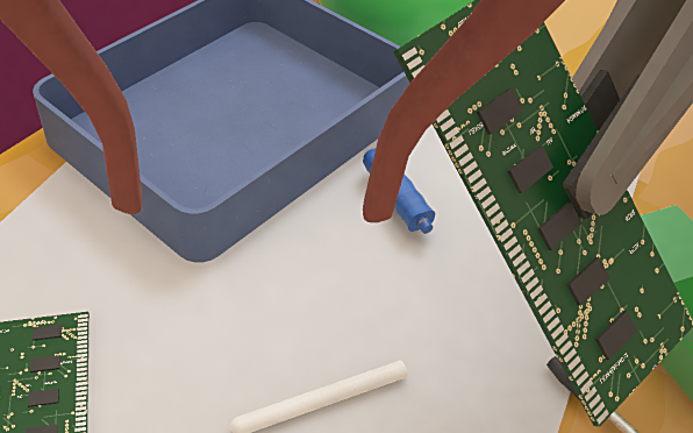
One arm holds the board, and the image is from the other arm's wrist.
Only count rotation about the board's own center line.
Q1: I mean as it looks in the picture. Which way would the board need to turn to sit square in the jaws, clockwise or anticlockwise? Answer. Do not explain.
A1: clockwise

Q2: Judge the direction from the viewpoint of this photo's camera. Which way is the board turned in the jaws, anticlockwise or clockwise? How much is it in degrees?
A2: anticlockwise, 22°

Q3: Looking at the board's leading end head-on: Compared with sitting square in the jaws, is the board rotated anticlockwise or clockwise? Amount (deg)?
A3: anticlockwise, 22°

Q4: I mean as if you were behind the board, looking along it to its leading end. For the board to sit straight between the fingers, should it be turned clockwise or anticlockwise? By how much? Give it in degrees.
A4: anticlockwise, 22°
